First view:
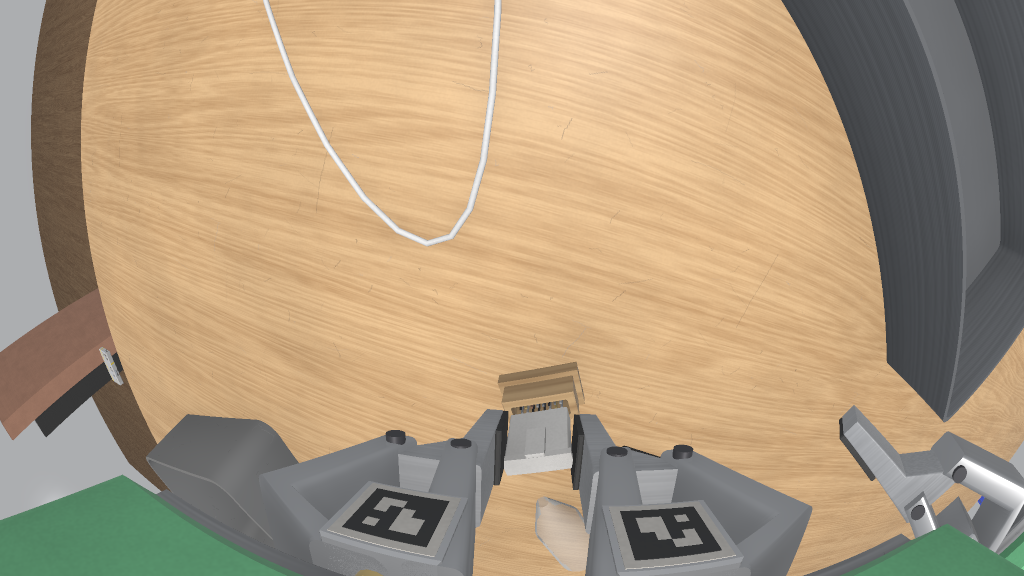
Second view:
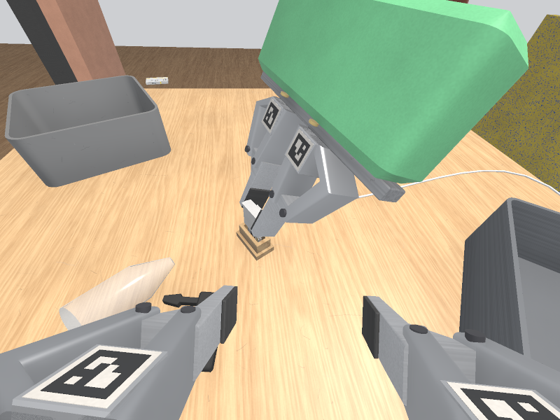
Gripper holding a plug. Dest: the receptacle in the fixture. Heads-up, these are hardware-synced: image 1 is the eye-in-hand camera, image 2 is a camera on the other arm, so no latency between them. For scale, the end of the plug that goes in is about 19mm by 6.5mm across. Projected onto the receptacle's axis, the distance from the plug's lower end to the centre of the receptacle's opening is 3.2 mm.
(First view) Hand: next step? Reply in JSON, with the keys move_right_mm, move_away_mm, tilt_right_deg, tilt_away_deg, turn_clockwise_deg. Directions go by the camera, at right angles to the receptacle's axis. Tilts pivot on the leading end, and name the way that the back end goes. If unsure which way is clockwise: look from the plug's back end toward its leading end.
{"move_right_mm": 0.0, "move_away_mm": 0.1, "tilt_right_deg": 0, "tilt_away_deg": 0, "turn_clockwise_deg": 0}
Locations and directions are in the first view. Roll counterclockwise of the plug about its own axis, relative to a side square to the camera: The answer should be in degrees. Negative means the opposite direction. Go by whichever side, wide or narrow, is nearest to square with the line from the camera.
15
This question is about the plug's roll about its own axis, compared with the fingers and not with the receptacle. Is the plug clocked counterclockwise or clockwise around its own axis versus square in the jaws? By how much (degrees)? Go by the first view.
Counterclockwise, 15°
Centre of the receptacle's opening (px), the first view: (540,411)
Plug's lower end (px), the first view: (540,417)
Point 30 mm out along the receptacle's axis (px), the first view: (536,481)
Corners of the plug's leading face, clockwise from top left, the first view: (510,414), (567,405), (570,420), (515,428)
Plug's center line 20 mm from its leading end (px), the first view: (538,463)
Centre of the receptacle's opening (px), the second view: (254,231)
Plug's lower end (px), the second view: (254,228)
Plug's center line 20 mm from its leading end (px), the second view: (254,210)
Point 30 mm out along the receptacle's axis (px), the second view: (253,203)
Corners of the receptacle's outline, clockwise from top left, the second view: (243,225), (251,221), (265,237), (257,242)
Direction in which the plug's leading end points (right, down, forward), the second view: [-0.05, 0.69, 0.72]
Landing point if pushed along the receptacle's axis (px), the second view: (254,231)
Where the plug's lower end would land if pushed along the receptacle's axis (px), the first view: (540,411)
